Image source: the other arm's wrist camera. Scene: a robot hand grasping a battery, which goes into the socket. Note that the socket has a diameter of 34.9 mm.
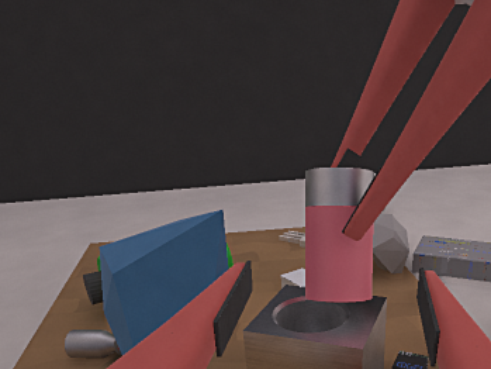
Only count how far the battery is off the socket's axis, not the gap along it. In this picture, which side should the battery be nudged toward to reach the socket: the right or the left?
It should be nudged toward the left.

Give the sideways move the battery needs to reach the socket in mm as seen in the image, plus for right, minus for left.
-14 mm

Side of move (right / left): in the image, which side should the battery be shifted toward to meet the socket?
Left

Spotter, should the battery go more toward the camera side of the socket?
Yes

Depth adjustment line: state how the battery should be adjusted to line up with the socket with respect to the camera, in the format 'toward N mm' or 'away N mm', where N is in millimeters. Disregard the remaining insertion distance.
toward 4 mm

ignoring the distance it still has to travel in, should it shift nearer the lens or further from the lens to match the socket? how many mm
nearer the lens, 4 mm

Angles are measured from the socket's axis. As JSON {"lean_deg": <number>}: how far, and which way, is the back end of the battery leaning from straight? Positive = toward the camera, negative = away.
{"lean_deg": -19.6}

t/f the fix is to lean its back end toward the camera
true
